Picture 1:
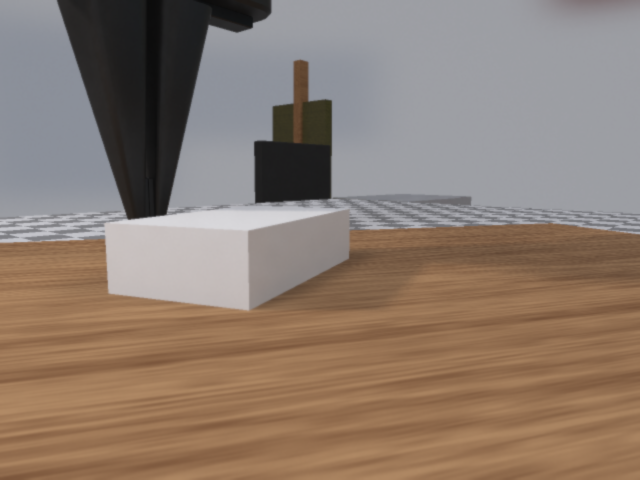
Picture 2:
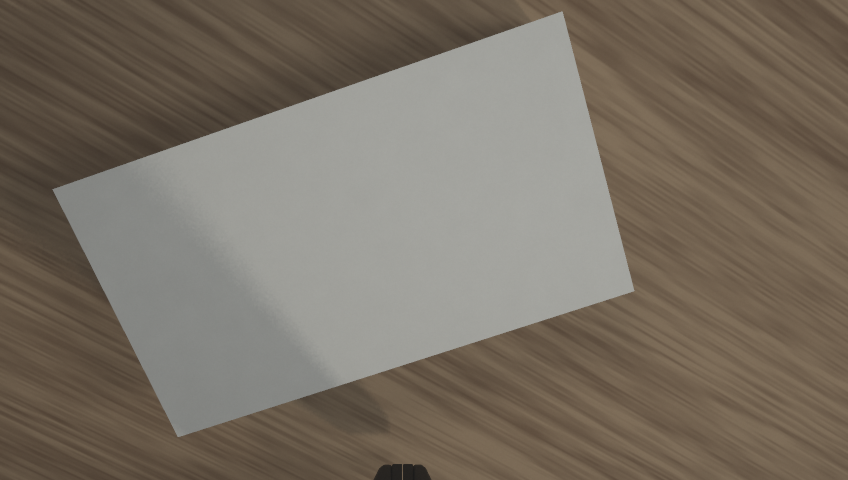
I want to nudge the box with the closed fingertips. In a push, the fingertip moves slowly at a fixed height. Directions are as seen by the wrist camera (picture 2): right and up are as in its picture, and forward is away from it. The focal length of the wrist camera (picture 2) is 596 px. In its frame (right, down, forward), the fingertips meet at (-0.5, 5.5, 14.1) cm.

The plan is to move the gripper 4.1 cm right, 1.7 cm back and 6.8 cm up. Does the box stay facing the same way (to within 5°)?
No

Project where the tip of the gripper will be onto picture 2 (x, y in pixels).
(596, 177)

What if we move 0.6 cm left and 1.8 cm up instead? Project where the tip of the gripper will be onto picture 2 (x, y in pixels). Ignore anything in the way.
(375, 394)

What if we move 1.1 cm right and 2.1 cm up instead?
(449, 382)

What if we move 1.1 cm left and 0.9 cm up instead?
(355, 434)
